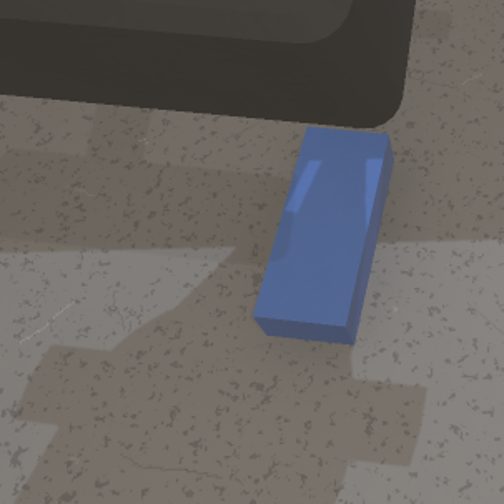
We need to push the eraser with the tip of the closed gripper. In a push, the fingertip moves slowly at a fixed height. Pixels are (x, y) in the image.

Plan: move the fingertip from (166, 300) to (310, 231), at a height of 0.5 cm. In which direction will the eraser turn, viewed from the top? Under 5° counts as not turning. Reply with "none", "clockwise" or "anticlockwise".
none
